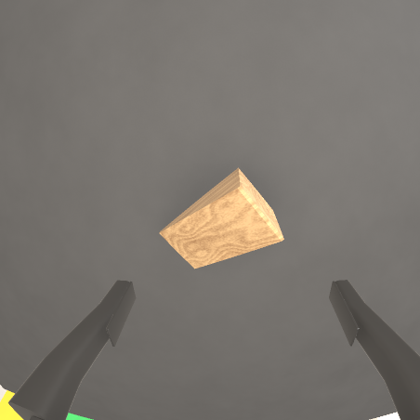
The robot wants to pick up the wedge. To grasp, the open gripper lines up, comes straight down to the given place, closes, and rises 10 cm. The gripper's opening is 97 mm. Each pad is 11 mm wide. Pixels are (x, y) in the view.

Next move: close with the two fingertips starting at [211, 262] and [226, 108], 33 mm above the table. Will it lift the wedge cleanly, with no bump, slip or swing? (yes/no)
no
